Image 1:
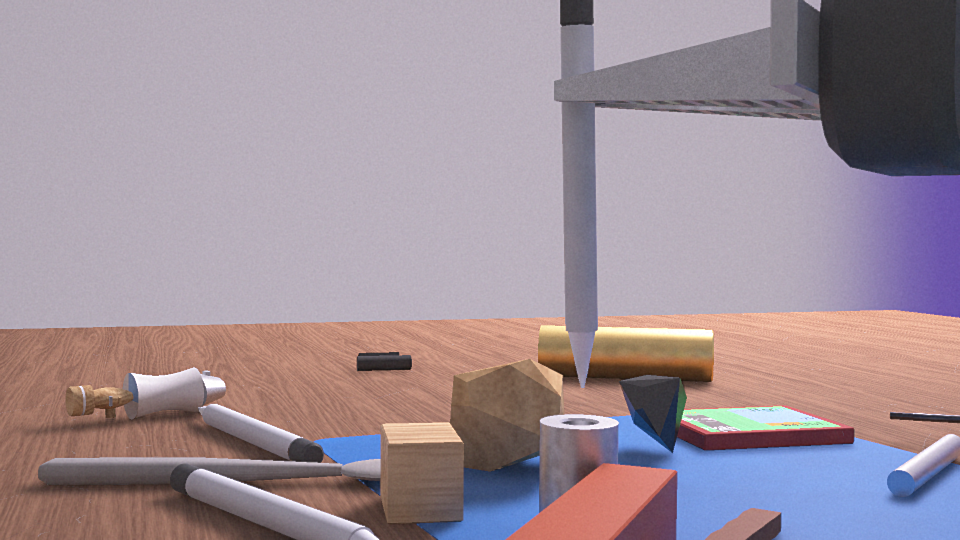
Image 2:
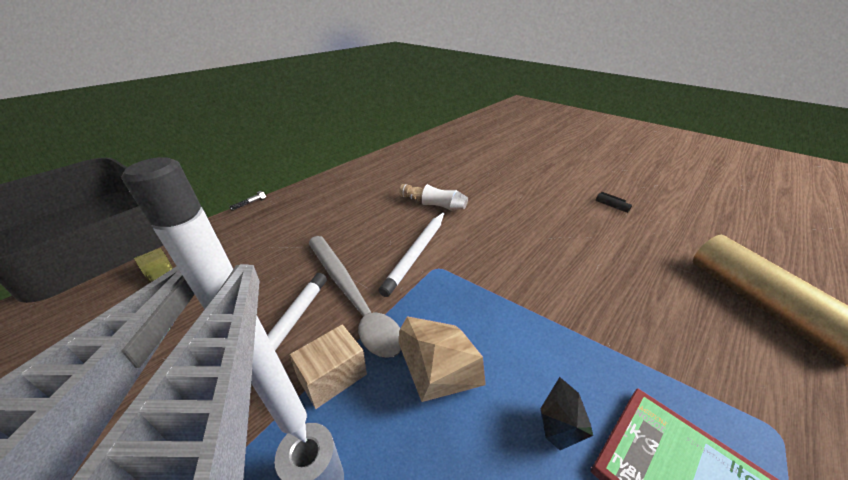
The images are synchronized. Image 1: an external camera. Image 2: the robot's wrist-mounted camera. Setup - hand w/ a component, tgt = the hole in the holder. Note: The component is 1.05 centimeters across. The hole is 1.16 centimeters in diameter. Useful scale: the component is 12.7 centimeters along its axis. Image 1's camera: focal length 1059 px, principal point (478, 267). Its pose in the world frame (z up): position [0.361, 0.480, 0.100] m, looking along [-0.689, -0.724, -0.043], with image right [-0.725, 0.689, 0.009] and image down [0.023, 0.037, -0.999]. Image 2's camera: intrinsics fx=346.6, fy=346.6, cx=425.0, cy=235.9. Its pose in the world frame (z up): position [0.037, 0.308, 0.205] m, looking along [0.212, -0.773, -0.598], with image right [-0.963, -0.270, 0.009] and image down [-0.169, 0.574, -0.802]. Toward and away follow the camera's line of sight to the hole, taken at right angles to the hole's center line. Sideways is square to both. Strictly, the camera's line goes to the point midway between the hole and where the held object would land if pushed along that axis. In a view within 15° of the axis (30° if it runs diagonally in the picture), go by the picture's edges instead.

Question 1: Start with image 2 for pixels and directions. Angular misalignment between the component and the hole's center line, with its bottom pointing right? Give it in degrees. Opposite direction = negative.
2.6
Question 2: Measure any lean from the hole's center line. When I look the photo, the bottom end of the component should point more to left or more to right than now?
left
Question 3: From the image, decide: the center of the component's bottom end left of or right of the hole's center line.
right
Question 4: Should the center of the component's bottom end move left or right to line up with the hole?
left
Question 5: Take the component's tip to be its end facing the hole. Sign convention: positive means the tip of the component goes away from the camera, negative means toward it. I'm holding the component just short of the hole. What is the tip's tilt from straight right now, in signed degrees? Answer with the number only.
-2.2
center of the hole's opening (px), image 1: (579, 421)
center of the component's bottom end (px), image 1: (582, 387)
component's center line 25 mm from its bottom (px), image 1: (581, 310)
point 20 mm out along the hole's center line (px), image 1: (579, 359)
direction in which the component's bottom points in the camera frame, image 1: [0.02, 1.00, 0.09]
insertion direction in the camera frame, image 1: [-0.01, 1.00, 0.04]
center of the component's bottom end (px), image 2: (305, 441)
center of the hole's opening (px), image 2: (304, 451)
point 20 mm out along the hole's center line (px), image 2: (294, 430)
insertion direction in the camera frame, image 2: [-0.01, 0.80, 0.60]
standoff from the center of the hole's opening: 10.6 mm
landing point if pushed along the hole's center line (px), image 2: (309, 451)
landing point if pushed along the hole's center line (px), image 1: (582, 420)
